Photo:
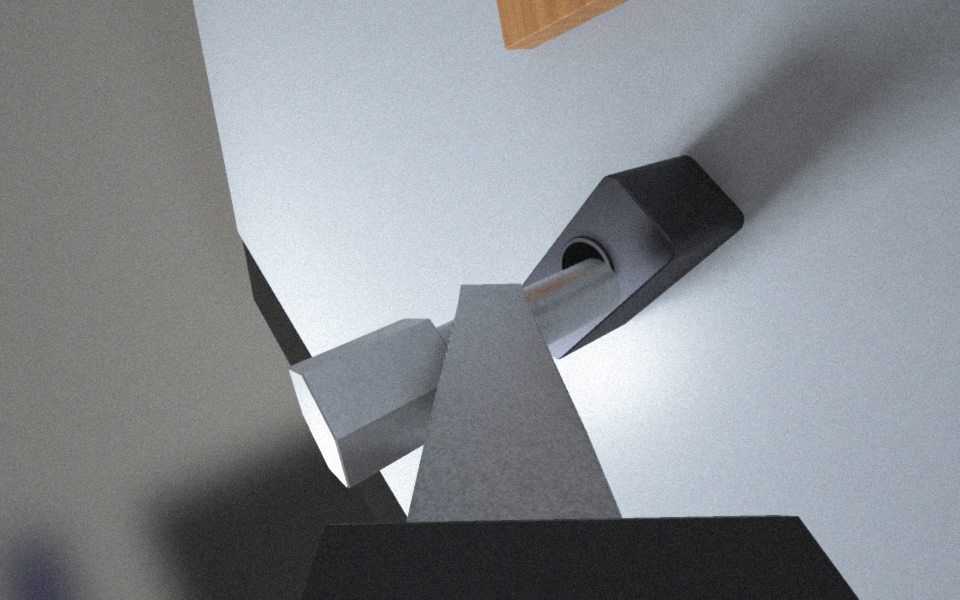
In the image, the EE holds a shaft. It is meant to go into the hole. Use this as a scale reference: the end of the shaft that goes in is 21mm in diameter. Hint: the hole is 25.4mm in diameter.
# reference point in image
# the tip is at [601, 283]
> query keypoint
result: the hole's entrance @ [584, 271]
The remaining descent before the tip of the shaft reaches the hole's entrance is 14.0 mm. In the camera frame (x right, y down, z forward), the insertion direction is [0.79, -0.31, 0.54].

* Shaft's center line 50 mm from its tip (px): [496, 336]
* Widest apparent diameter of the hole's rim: 60 px
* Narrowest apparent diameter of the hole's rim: 44 px
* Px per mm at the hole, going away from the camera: 1.7
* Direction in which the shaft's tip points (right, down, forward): [0.79, -0.35, 0.50]
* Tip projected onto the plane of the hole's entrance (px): [625, 273]
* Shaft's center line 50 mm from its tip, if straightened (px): [498, 330]
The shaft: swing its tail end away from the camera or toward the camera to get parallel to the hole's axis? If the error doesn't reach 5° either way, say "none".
none
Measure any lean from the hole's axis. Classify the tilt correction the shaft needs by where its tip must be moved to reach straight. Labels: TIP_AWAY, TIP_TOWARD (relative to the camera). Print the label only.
TIP_AWAY
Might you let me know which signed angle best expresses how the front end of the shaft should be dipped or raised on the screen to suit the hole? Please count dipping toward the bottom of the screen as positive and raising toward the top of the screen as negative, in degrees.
+2°
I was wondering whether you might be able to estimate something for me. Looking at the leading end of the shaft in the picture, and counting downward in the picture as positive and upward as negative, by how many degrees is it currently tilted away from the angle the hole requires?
-2°
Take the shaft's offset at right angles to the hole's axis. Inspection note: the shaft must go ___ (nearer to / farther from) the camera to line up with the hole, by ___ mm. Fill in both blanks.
Farther from, 19.5 mm
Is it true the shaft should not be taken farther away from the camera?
No
